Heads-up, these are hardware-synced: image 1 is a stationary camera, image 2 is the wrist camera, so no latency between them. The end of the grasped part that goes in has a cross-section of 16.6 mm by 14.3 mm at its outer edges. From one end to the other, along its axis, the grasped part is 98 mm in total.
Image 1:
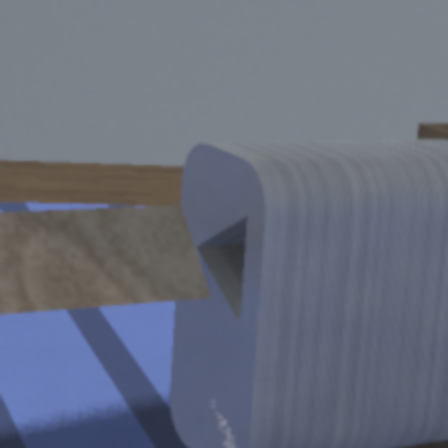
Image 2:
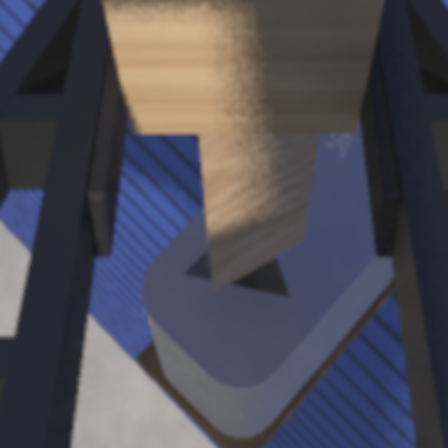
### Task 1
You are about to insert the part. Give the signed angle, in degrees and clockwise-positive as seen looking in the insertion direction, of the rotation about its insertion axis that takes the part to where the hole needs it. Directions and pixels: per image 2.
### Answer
+42°
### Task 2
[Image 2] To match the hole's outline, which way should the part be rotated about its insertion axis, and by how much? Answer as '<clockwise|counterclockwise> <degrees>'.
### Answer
clockwise 42
